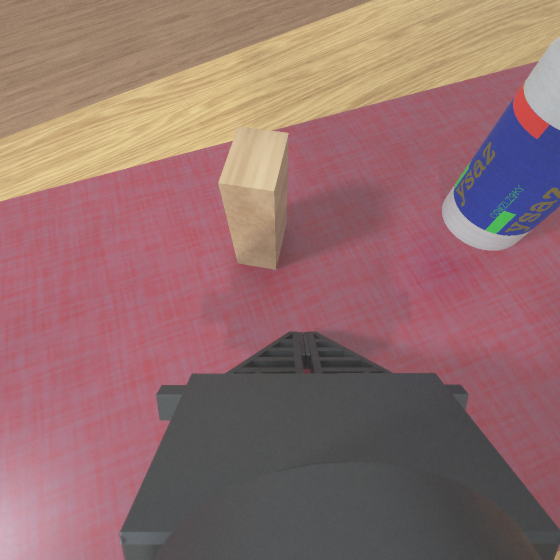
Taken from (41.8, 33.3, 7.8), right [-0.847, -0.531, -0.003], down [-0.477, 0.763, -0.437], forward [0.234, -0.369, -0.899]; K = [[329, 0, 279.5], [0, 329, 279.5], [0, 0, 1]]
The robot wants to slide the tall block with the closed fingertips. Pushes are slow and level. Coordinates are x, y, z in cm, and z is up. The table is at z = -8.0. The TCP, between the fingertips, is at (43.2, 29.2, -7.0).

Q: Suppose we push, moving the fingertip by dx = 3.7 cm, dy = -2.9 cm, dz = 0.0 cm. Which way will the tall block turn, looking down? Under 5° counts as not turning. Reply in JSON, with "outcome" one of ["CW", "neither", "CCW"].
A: {"outcome": "neither"}
